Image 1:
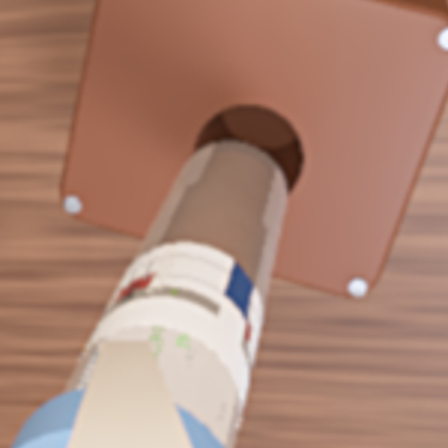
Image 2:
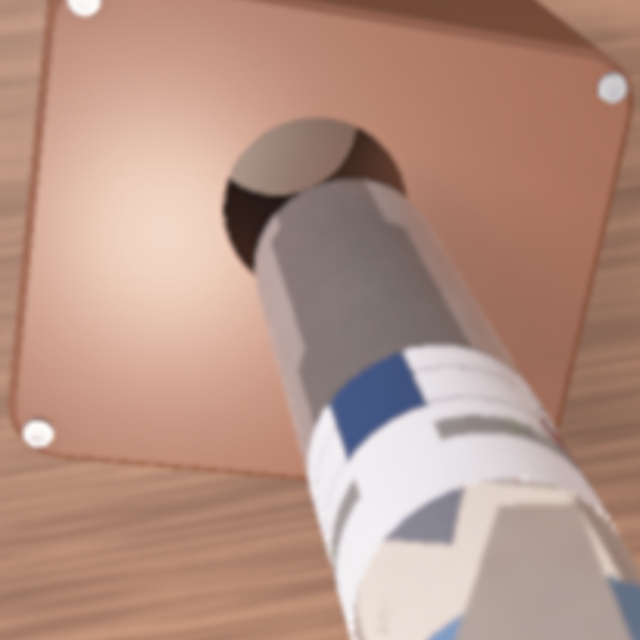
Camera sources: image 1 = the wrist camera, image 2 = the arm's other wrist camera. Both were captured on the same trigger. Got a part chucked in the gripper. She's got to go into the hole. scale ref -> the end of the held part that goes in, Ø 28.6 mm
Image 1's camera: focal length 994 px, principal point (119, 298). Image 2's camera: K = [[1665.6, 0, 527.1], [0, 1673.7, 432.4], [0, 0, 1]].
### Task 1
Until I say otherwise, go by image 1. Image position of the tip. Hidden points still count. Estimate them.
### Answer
(231, 194)
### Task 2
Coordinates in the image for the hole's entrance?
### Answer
(248, 158)
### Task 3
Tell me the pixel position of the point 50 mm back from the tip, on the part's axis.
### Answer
(202, 272)
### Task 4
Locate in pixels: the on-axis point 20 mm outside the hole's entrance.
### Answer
(240, 181)
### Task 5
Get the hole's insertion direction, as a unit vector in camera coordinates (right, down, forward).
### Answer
[0.22, -0.43, 0.88]
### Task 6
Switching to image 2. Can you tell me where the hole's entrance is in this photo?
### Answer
(315, 209)
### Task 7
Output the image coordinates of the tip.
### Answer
(347, 268)
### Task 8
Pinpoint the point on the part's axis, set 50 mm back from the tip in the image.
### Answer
(403, 396)
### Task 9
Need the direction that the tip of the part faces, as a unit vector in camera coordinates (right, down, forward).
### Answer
[-0.24, -0.41, 0.88]
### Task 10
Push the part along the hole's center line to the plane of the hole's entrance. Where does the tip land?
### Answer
(322, 208)
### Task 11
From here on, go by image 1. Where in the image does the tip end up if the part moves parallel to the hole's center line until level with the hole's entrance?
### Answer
(243, 158)
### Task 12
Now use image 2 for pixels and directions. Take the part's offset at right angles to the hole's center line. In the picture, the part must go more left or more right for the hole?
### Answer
More left
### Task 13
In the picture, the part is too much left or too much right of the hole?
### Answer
Too much right
